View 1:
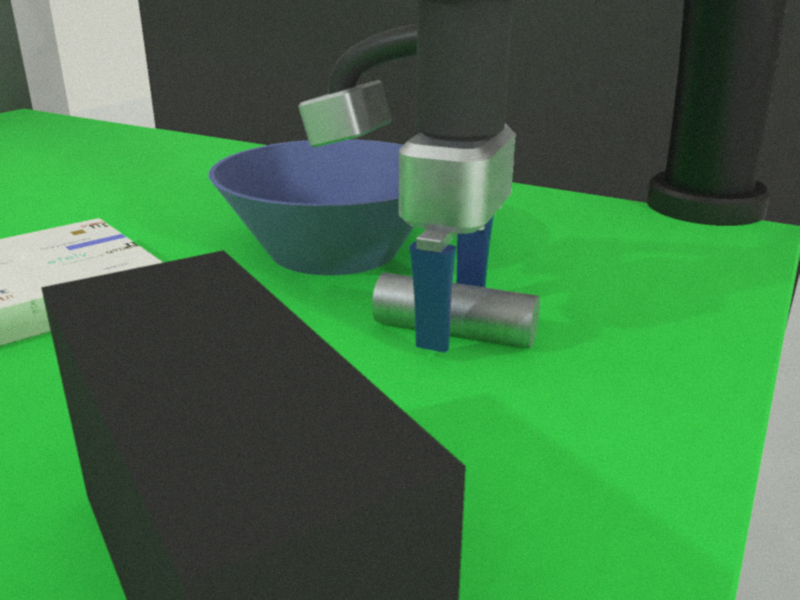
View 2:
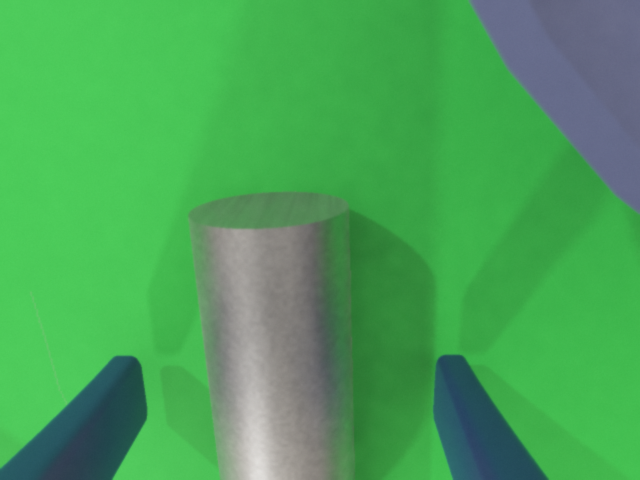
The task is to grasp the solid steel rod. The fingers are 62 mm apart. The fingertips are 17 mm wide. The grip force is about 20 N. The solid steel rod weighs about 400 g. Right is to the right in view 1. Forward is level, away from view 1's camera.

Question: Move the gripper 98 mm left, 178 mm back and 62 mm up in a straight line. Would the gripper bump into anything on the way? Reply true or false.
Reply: true
